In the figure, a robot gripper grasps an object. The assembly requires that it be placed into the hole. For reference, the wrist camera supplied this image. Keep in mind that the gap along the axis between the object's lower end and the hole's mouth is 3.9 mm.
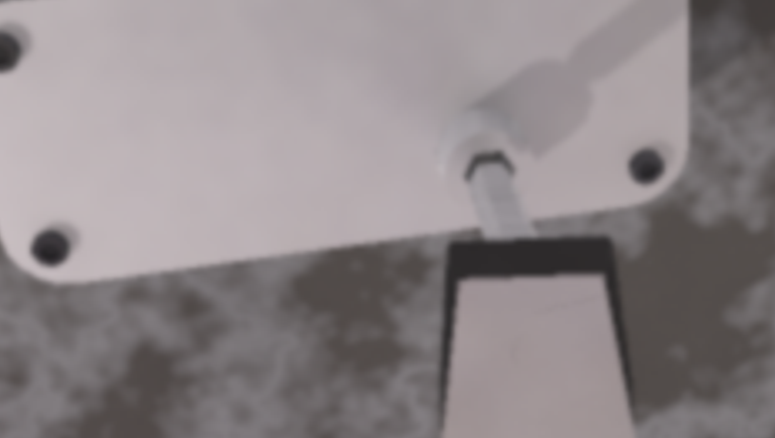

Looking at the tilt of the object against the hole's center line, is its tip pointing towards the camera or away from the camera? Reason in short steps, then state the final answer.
Tip at x=490, y=182
10 mm back along its center line: x=504, y=219
If it were straight, that would be at x=504, y=224
The difference has a component of 5.1 px towards the camera
At about 7.96 px/mm, that's 5.1 / 7.96 = 0.6 mm
Its rear end leans asin(0.6 / 10) = 3° that way, so its tip points away from the camera
Final answer: Away
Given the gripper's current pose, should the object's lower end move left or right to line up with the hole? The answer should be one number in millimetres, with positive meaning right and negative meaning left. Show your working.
Tip at x=490, y=182, hole at x=489, y=173
Gap along the axis ≈ 3.9 mm
Pushed straight in, it lands at x=485, y=167
Its miss has a component of 2.2 px left
Scale that way ≈ 8.56 px/mm
Offset = 2.2 / 8.56 = 0.3 mm
Final answer: 0.3
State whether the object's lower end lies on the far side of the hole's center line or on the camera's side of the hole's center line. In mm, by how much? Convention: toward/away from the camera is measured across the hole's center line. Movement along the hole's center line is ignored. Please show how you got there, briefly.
Tip at x=490, y=182, hole at x=489, y=173
Gap along the axis ≈ 3.9 mm
Pushed straight in, it lands at x=485, y=167
Its miss has a component of 7.1 px towards the camera
Scale that way ≈ 7.57 px/mm
Offset = 7.1 / 7.57 = 0.9 mm
Final answer: 0.9 mm to the camera's side
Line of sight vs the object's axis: 25°
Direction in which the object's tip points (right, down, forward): [-0.15, -0.45, 0.88]
